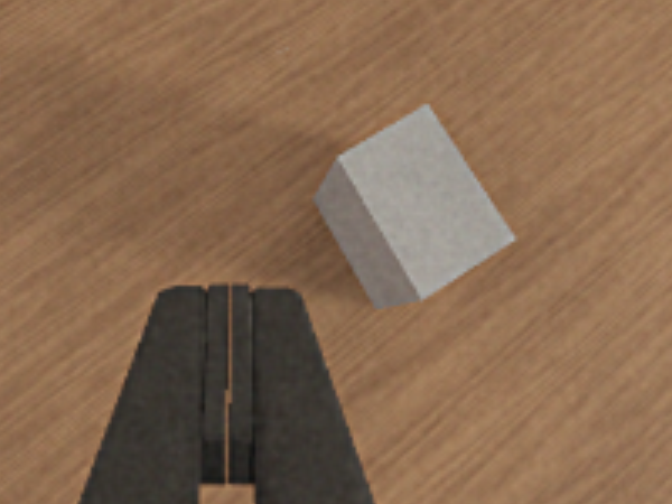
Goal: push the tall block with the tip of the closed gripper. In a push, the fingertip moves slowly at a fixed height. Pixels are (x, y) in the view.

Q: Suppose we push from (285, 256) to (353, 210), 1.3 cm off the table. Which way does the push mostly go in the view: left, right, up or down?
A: right

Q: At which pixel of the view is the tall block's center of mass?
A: (399, 215)

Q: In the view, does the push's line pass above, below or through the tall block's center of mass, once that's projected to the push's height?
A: Above it

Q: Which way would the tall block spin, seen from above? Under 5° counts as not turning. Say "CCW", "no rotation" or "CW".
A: CW
